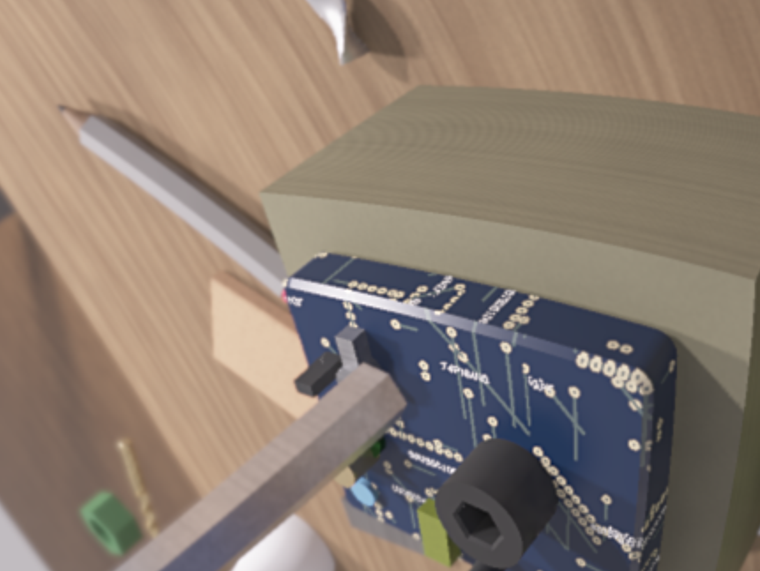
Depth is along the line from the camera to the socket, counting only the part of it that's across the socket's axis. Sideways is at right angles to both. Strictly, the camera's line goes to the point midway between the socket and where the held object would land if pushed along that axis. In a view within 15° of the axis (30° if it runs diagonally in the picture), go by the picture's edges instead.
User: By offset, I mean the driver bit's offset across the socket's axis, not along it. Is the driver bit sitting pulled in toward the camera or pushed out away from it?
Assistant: Pulled in toward the camera, 22.4 mm.
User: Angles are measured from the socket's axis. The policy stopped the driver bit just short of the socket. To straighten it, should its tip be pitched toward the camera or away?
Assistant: Its tip should be pitched away from the camera.
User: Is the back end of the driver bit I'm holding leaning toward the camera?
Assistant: No.
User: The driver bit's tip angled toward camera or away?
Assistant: toward
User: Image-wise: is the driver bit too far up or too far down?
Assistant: Too far up
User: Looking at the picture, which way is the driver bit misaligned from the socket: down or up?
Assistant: Up
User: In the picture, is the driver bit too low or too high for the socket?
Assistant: It's too high in the picture.
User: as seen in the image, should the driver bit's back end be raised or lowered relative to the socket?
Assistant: it should be lowered.
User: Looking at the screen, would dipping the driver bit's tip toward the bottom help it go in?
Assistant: No
